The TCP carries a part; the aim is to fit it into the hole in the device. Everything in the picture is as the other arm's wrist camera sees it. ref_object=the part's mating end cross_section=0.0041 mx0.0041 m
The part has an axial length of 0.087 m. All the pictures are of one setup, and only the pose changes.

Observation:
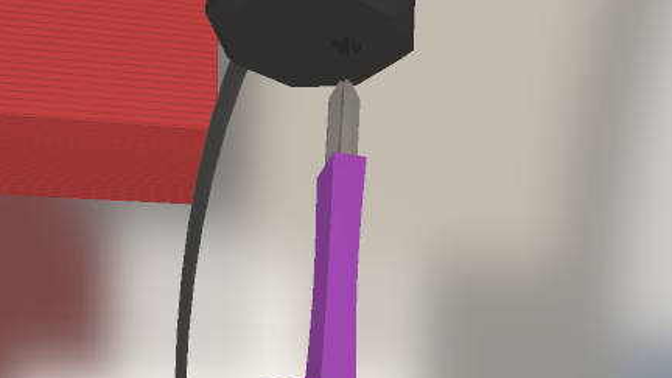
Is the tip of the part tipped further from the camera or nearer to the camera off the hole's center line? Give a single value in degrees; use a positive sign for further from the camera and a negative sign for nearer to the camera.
0
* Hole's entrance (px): (347, 46)
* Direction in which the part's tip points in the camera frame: [0.06, -0.97, 0.23]

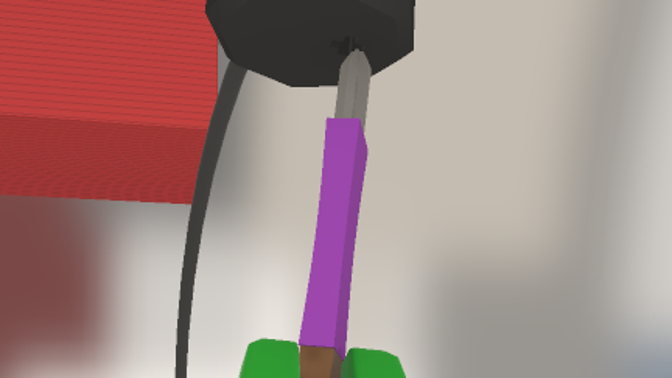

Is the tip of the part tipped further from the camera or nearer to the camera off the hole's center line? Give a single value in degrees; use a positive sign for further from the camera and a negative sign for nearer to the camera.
+1
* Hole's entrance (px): (347, 46)
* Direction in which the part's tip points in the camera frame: [0.12, -0.96, 0.24]
